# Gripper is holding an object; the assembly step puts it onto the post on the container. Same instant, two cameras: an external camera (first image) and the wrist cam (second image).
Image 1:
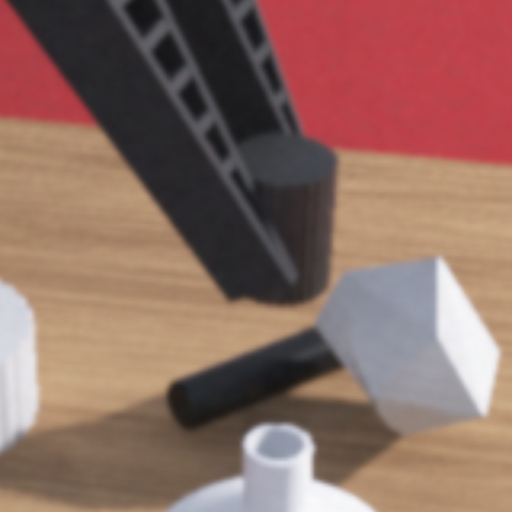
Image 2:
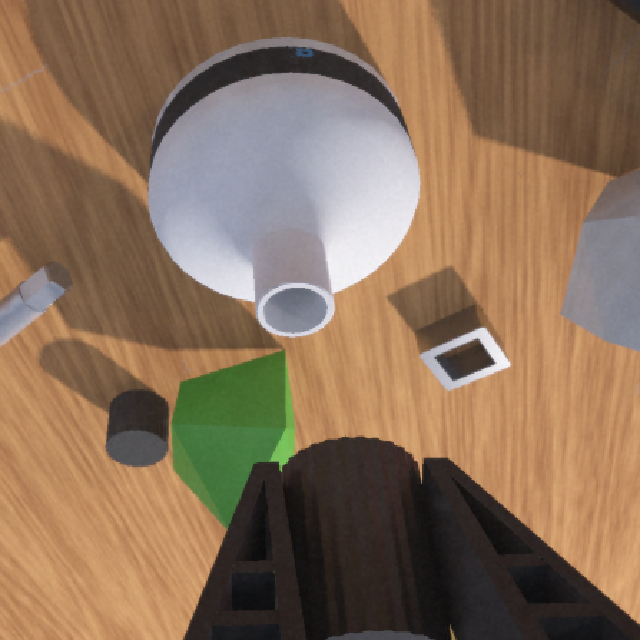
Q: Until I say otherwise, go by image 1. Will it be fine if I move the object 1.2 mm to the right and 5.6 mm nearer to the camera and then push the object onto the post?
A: Yes. It's already straight, so go ahead.
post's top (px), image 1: (277, 444)
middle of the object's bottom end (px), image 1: (279, 278)
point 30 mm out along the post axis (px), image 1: (282, 328)
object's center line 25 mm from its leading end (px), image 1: (284, 172)
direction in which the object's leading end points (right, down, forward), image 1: [-0.03, 0.78, 0.63]
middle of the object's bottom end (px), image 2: (348, 477)
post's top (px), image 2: (295, 310)
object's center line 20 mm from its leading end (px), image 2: (364, 604)
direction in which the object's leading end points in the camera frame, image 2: [0.00, -0.70, 0.71]
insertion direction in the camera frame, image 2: [-0.01, -0.70, 0.72]
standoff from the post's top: 38.6 mm
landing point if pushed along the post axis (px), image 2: (322, 299)
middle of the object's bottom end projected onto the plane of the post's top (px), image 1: (273, 428)
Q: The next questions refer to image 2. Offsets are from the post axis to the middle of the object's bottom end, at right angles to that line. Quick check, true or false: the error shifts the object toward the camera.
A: True
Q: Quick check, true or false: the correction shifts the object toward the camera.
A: False
